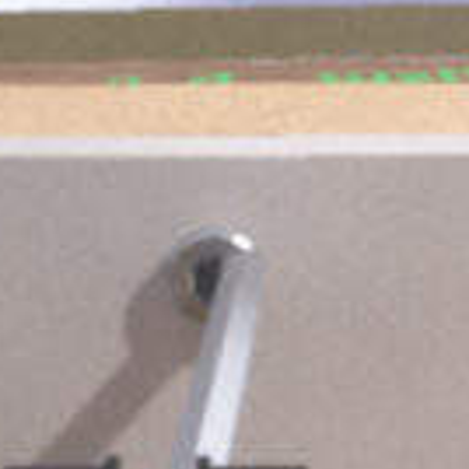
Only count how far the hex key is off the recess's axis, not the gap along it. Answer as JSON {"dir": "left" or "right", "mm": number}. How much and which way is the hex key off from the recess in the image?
{"dir": "right", "mm": 3.2}

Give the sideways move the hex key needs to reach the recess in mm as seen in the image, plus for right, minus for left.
-3.2 mm

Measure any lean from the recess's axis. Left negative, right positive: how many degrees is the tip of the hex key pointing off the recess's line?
2.0°

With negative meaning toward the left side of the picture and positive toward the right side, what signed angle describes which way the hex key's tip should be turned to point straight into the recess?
-2.0°

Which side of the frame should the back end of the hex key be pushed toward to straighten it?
Right

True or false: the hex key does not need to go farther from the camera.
False

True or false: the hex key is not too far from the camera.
True

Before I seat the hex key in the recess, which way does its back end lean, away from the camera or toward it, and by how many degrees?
Away from the camera, by 5.0 degrees.

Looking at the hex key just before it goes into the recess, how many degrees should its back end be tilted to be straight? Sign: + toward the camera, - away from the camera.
+5.0°
